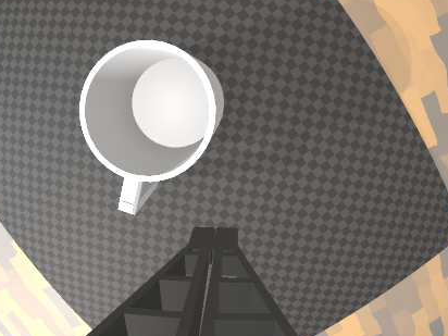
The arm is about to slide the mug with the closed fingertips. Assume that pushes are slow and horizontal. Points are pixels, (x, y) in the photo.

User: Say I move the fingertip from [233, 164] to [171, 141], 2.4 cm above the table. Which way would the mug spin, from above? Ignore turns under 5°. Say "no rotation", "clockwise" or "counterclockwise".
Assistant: clockwise
